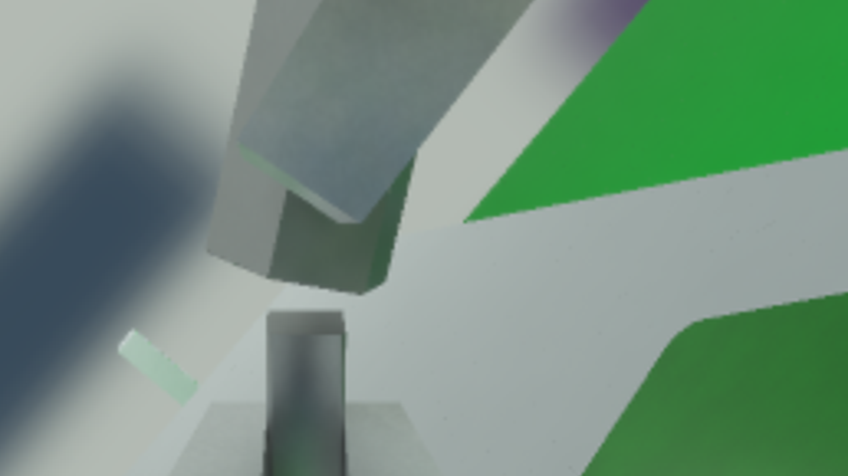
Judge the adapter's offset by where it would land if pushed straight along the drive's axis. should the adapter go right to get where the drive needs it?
yes

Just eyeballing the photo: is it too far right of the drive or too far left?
It's too far left.

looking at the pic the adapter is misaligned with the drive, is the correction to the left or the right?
to the right

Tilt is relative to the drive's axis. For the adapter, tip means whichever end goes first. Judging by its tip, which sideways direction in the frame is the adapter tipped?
Left

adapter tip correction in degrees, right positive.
13

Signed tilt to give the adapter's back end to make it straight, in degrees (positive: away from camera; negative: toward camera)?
-5°

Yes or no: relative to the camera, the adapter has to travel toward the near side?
Yes
